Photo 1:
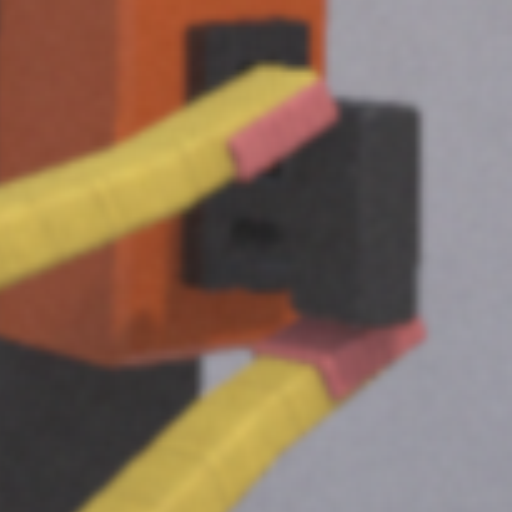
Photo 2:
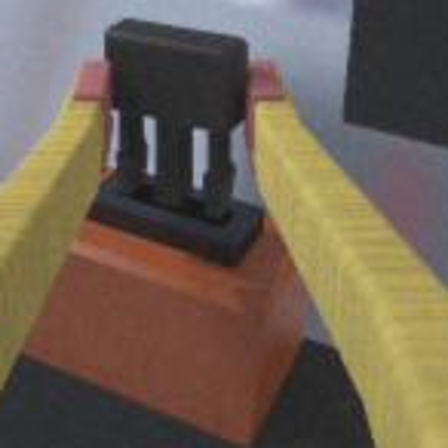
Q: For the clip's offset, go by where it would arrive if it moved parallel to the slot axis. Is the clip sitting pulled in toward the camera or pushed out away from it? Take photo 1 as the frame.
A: Pulled in toward the camera, 9.1 mm.

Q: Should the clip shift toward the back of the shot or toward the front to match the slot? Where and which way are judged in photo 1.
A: Toward the back

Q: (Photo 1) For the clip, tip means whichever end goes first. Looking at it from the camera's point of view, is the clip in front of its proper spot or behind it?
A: front

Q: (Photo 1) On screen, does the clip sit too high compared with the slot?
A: No

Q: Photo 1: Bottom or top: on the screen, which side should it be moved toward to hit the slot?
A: top

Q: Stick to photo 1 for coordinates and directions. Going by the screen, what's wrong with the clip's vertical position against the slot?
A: It's low

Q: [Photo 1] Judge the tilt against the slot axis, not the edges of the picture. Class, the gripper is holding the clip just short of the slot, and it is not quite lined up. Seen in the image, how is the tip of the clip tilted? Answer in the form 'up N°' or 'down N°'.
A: down 3°

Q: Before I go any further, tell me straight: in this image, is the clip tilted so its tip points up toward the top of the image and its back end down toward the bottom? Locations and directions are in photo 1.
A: No

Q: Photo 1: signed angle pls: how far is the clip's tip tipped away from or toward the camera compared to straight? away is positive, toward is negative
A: +6°

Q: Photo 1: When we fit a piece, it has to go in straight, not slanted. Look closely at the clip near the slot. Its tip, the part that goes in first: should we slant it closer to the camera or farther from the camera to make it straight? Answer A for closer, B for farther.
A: A

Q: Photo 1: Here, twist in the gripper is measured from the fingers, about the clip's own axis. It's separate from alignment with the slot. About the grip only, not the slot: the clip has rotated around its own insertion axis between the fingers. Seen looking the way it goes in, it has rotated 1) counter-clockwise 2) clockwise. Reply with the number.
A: 2

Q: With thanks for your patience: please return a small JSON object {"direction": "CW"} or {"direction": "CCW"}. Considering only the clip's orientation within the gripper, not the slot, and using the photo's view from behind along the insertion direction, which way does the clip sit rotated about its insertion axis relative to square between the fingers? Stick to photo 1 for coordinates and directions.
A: {"direction": "CW"}
